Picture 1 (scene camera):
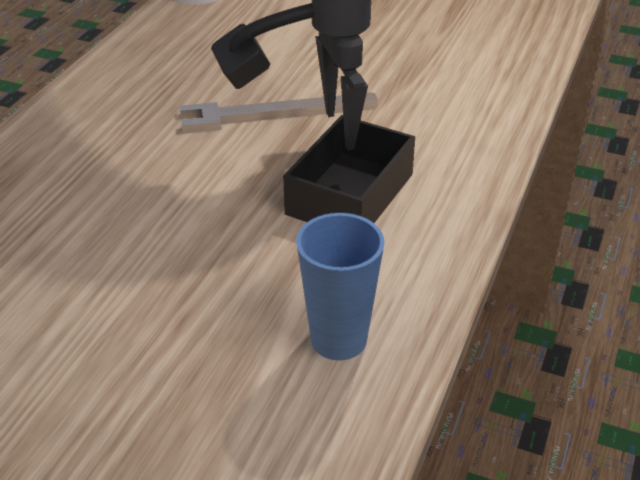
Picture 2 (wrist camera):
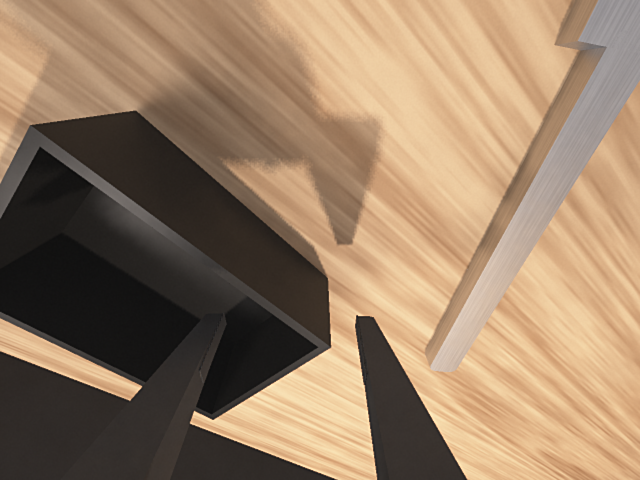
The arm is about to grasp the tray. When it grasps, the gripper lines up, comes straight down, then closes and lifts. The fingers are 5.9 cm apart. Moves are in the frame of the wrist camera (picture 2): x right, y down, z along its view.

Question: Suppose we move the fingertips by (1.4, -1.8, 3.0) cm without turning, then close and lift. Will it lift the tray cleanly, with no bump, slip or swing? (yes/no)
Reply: yes

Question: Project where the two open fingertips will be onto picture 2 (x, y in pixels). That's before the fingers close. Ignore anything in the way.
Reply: (268, 270) and (373, 272)

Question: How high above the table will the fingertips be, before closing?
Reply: 0.6 cm

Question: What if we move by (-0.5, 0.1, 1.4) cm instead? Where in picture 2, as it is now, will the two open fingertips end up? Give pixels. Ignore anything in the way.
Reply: (224, 312) and (341, 314)

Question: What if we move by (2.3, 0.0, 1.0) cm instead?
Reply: (279, 312) and (399, 314)

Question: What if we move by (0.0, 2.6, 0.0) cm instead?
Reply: (225, 375) and (355, 377)

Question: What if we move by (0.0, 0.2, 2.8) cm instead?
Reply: (243, 307) and (348, 309)

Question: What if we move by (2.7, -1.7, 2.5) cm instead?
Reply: (291, 273) and (399, 275)

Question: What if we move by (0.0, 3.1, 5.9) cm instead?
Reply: (255, 338) and (343, 340)
